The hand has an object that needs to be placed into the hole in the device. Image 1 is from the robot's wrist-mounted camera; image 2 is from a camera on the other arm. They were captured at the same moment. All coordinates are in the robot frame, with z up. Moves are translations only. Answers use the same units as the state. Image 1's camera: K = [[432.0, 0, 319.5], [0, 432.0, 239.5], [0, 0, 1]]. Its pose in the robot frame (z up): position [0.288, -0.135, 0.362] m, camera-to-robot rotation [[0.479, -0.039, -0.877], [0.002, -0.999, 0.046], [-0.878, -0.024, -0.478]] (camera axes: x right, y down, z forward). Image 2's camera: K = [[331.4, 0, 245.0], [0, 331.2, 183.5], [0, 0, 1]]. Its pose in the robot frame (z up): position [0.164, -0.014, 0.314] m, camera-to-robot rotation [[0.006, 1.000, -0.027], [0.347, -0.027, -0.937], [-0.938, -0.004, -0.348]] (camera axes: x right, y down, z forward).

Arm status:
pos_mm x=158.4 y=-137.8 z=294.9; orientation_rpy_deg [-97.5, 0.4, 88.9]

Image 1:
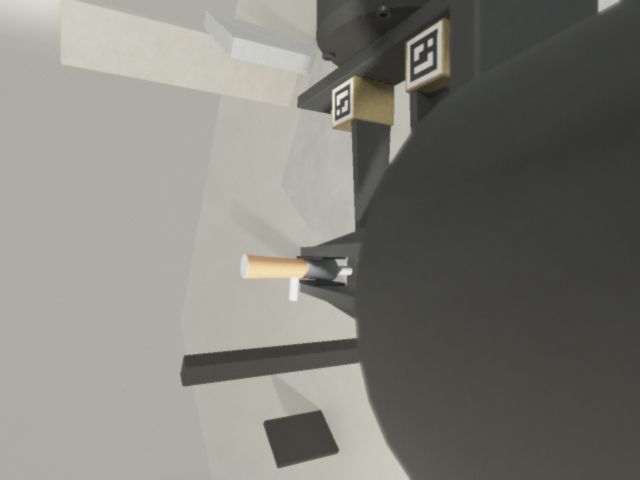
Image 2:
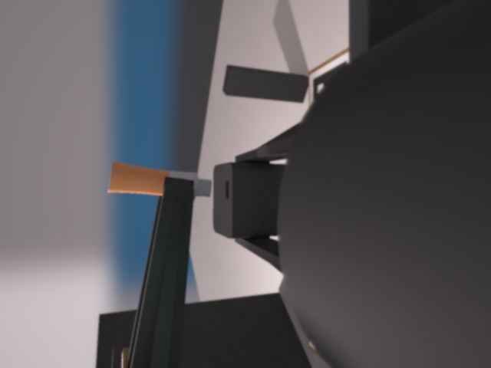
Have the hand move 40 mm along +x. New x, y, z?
x=198.4 y=-137.8 z=294.9
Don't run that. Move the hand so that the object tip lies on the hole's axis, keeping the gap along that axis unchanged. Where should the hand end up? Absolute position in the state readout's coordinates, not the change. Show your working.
Now at x=158.4 y=-137.8 z=294.9
Move by x=0.1 y=3.2 z=-0.1
x: 158.4 + 0.1 = 158.5
y: -137.8 + 3.2 = -134.6
z: 294.9 - 0.1 = 294.8
Answer: x=158.5 y=-134.6 z=294.8
